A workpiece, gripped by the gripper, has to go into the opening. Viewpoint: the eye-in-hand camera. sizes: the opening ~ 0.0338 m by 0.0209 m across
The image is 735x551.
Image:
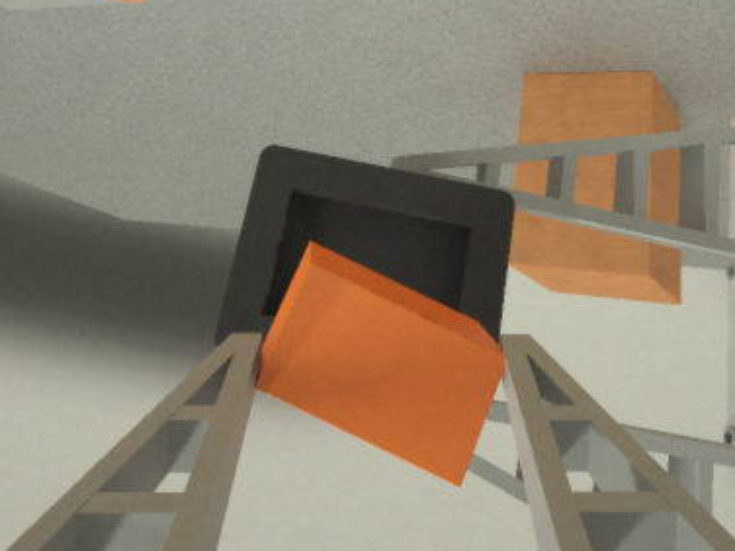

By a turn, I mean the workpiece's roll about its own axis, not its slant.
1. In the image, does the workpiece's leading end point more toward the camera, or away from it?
away

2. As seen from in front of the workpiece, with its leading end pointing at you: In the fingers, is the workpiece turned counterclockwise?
yes

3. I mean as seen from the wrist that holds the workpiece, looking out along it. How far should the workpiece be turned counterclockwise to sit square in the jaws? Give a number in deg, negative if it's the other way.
24
